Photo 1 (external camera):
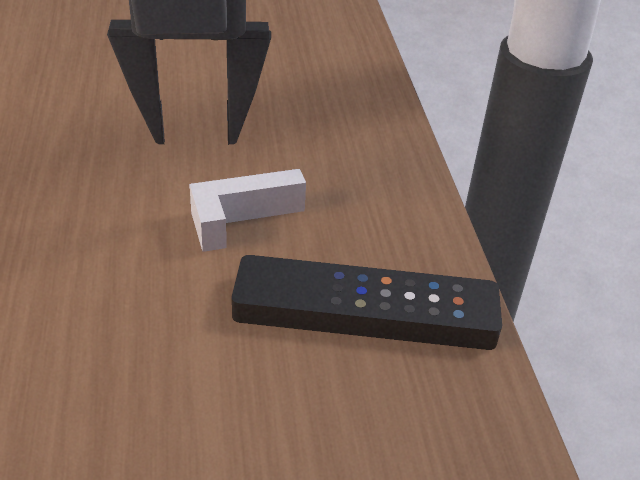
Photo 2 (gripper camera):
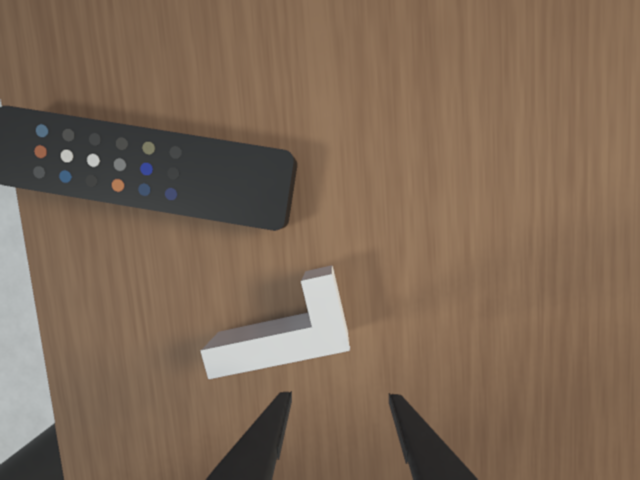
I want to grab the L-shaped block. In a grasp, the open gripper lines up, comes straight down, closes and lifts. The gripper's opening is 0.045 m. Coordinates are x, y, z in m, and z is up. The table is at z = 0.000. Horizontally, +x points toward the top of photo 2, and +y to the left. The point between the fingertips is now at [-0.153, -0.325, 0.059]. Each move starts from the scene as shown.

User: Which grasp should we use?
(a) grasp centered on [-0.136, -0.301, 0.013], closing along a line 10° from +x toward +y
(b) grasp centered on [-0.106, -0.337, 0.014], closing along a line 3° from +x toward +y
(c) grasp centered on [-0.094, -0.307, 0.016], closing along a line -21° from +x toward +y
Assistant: (a)

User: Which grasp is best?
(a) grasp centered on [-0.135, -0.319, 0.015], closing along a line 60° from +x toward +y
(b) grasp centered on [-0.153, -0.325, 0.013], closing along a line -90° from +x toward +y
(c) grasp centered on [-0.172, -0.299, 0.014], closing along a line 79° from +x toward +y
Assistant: (a)

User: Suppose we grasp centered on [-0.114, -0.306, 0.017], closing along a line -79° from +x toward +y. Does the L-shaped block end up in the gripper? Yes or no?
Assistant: Yes

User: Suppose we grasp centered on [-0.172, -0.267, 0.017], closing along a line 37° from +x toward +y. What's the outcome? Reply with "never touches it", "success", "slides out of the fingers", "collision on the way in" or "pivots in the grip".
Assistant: collision on the way in

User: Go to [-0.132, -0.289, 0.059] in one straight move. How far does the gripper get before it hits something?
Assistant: All the way

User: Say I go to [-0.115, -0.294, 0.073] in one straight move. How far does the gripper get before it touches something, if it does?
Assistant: All the way

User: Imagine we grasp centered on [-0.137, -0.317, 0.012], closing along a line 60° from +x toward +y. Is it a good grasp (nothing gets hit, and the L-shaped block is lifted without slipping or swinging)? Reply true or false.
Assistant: true
